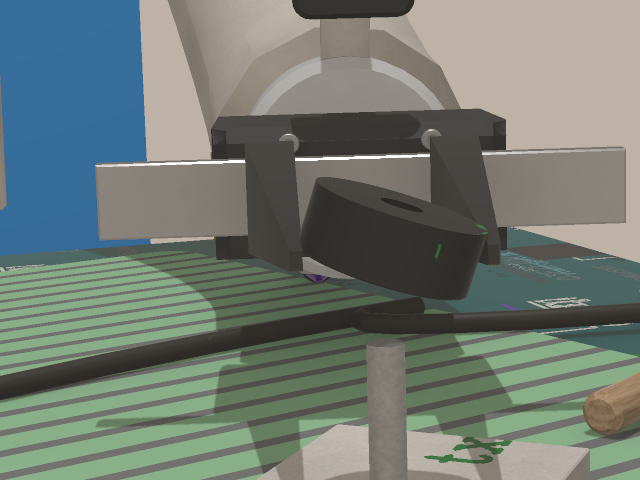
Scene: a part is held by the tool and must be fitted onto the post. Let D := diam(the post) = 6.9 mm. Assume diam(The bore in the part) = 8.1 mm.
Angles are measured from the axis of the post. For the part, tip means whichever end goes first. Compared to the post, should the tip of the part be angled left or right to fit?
Right.

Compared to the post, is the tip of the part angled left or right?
Left.

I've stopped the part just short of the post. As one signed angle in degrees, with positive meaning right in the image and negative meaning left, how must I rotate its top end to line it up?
-18°
